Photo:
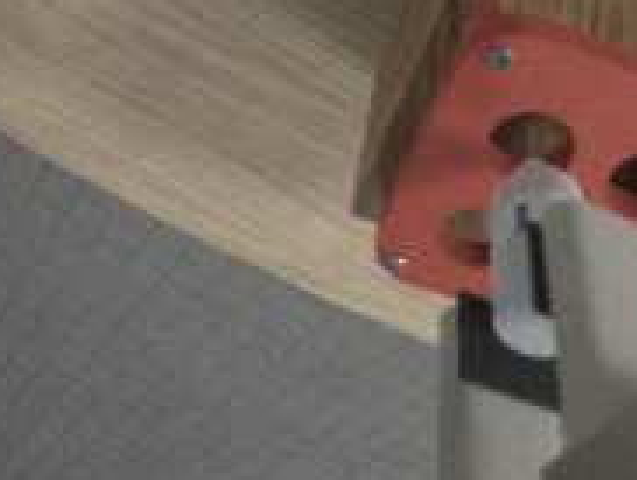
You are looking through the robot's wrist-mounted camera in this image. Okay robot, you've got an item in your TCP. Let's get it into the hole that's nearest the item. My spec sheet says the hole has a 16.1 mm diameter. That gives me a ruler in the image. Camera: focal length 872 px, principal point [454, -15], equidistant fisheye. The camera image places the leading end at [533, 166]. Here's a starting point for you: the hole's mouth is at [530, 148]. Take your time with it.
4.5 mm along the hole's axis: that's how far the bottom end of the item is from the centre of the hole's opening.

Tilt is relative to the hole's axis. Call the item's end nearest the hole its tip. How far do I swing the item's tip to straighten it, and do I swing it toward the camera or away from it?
11°, toward the camera
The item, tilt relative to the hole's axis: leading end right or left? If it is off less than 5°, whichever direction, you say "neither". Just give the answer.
neither
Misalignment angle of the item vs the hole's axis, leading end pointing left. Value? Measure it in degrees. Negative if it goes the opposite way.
1
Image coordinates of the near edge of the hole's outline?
[528, 111]
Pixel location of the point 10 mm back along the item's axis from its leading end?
[536, 195]
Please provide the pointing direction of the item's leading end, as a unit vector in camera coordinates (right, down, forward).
[0.03, -0.28, 0.96]
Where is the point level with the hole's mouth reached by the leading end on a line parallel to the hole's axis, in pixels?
[532, 150]
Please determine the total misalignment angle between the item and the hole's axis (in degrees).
11
